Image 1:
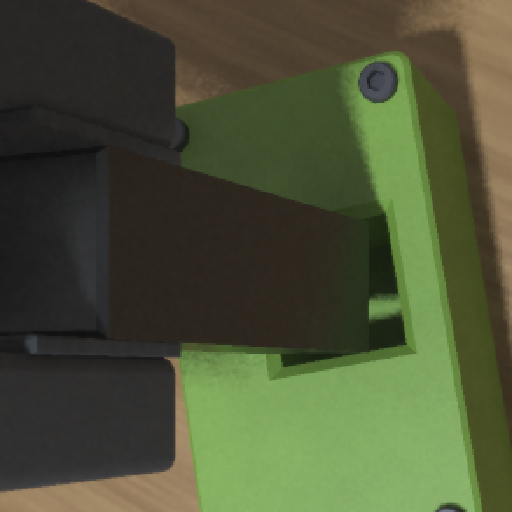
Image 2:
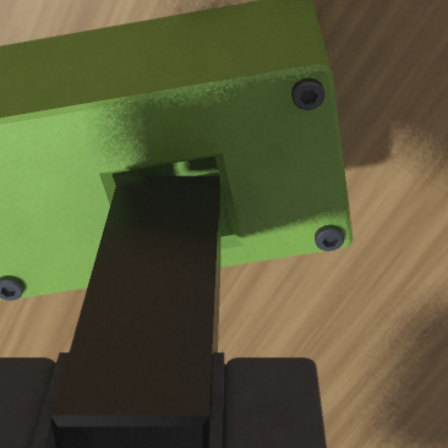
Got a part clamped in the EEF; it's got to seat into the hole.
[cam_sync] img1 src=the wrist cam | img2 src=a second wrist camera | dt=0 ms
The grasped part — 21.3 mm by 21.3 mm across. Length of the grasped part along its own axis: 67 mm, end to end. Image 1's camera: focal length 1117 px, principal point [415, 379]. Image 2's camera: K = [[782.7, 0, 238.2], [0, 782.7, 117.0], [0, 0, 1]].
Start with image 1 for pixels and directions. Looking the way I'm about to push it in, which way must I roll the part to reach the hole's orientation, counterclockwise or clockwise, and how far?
Counterclockwise, 10°.
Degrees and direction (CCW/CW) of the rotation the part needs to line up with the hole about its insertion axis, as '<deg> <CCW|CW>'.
10 CCW
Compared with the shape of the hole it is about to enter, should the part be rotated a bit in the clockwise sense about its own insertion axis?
No
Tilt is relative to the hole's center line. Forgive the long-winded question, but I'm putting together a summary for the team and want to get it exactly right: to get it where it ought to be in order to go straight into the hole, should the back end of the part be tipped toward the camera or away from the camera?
Toward
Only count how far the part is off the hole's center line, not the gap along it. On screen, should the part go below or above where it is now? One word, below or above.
above
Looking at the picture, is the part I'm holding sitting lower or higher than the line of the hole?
lower
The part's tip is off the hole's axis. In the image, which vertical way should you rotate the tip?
Down
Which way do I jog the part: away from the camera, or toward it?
toward
